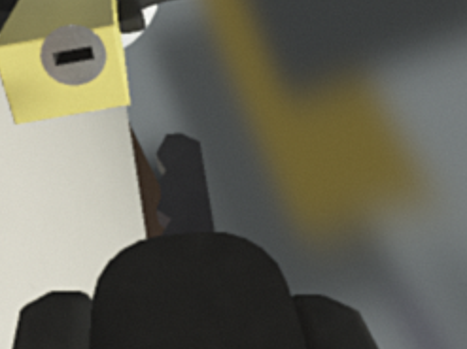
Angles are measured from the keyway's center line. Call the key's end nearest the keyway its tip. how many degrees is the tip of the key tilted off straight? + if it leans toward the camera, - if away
+3°
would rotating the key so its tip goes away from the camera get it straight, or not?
yes
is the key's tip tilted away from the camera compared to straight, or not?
no
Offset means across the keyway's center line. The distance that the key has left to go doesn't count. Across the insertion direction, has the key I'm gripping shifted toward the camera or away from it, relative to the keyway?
It has shifted away from the camera.
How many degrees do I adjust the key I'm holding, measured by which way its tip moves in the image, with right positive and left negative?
-6°
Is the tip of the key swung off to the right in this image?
Yes.
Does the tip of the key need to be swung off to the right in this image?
No.
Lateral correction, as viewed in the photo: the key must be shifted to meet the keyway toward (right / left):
Left
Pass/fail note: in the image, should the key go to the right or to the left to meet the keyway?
To the left
